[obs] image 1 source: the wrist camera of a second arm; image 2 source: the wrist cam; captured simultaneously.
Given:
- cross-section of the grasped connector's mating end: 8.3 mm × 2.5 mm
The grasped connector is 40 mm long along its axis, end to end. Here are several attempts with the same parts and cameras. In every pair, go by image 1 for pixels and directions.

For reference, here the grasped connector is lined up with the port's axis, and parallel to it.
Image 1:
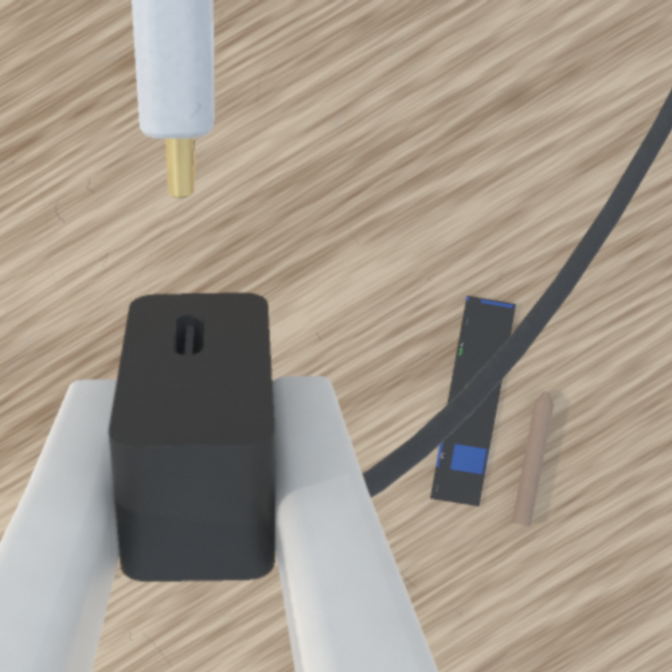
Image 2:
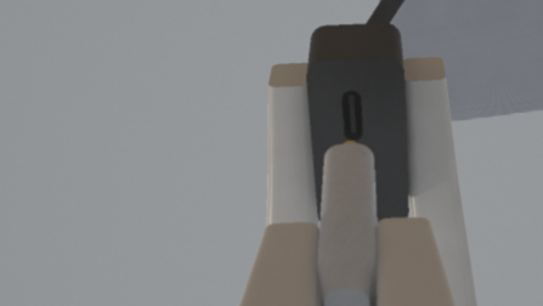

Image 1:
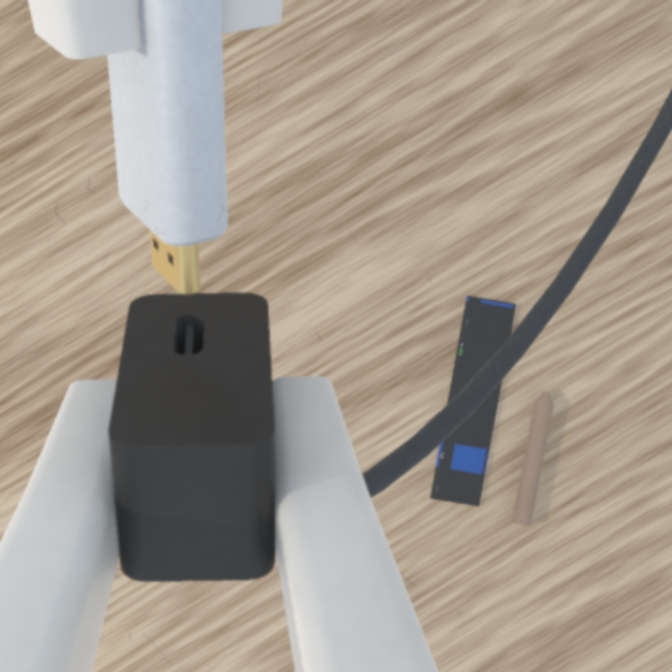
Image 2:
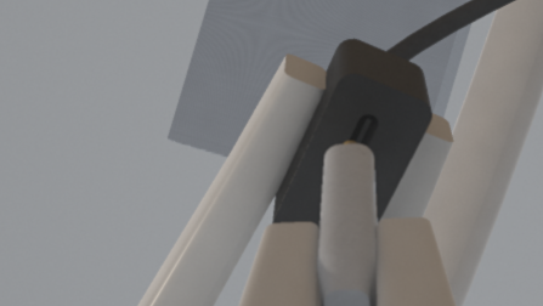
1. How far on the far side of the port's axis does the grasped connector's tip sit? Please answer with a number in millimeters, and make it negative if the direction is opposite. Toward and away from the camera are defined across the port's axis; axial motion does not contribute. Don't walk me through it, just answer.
-1.2

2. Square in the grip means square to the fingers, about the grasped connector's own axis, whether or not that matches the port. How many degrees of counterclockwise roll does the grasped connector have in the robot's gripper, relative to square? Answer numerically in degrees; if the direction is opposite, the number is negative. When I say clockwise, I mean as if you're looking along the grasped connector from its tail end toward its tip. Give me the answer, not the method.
0

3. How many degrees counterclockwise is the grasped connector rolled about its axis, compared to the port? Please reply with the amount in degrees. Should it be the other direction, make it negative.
27

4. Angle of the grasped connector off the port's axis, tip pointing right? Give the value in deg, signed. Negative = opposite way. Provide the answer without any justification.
0

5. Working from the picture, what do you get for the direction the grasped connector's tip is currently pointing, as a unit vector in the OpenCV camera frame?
[0.02, 0.84, 0.54]

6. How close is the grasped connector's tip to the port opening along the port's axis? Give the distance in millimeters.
7.3 mm

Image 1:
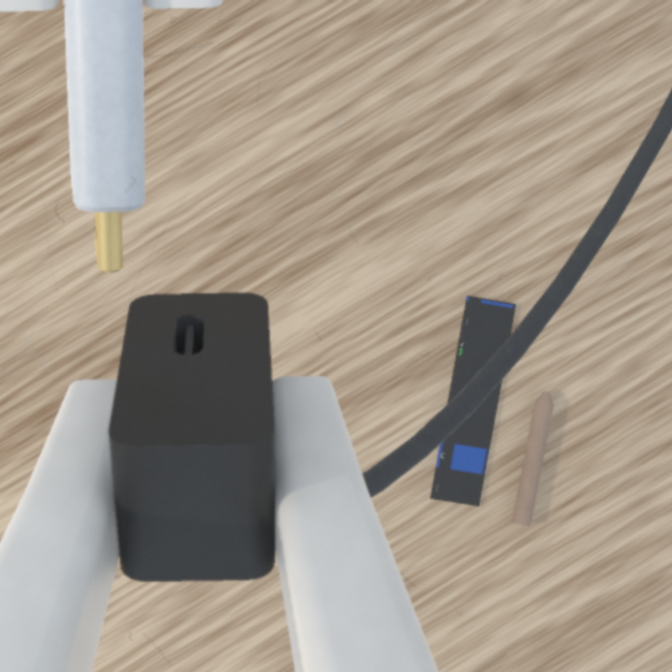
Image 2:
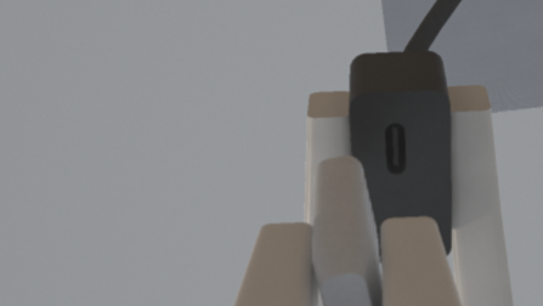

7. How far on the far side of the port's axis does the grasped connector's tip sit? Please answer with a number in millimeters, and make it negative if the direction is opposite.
-0.1

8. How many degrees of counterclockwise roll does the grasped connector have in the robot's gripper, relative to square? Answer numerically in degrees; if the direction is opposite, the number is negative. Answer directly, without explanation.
9

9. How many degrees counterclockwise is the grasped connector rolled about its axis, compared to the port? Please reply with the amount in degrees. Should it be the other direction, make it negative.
9

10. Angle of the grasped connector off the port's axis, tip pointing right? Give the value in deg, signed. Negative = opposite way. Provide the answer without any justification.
-3

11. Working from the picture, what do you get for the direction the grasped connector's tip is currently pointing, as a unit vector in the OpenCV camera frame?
[-0.02, 0.92, 0.40]

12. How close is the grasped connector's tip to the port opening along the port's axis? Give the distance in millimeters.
9.2 mm

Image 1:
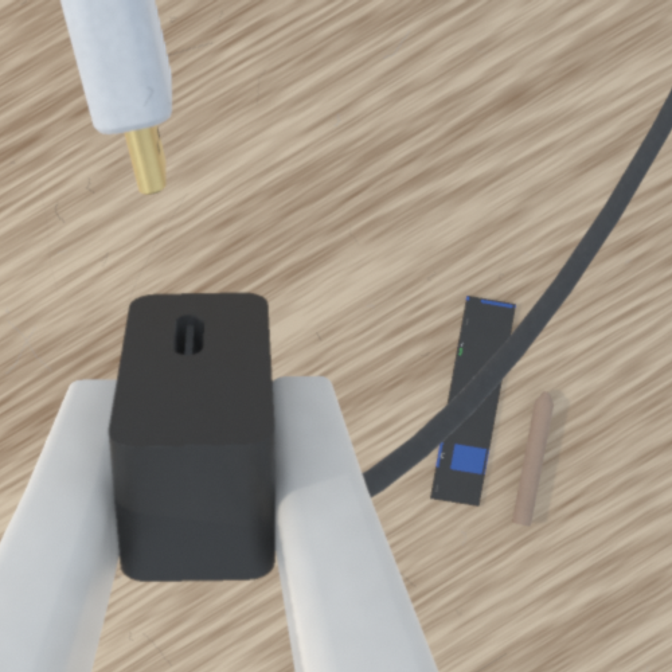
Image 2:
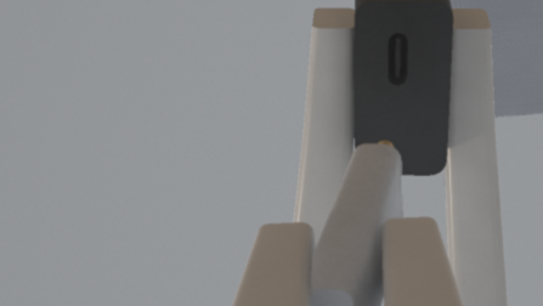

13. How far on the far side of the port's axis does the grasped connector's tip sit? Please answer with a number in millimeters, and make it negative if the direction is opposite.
-8.0

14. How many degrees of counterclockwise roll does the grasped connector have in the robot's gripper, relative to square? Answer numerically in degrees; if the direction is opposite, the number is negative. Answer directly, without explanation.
0

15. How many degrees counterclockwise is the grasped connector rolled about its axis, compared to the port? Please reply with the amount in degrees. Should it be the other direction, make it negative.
3

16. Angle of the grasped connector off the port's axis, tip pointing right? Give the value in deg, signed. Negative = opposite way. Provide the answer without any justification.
10

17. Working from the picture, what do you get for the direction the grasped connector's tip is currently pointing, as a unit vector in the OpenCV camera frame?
[0.19, 0.84, 0.50]

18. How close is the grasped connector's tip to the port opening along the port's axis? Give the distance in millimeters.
20.8 mm
